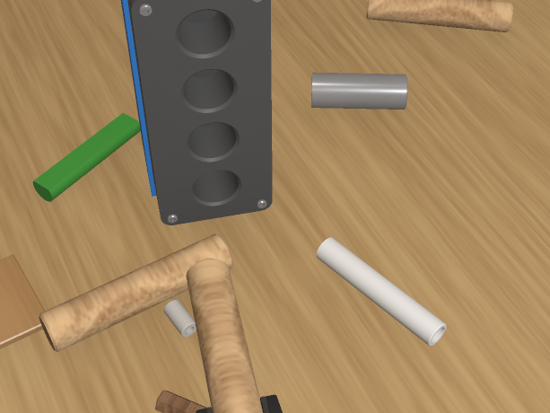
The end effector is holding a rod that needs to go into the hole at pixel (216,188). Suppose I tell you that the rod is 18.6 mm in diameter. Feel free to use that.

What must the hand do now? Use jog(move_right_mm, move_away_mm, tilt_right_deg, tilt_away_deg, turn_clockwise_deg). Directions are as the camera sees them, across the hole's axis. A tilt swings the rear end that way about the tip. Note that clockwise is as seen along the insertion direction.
jog(12.3, 6.6, 0, 0, 0)
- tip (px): (207, 271)
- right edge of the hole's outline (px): (238, 183)
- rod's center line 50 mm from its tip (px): (228, 369)
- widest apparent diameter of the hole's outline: 46 px
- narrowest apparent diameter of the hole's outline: 31 px
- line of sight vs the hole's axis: 47°
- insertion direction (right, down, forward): [-0.23, -0.71, 0.67]
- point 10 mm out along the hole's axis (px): (220, 203)
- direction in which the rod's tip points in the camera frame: [-0.23, -0.71, 0.67]
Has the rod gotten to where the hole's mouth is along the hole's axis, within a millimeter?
no
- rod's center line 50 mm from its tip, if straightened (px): (228, 369)
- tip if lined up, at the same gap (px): (237, 274)
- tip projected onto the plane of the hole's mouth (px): (188, 184)
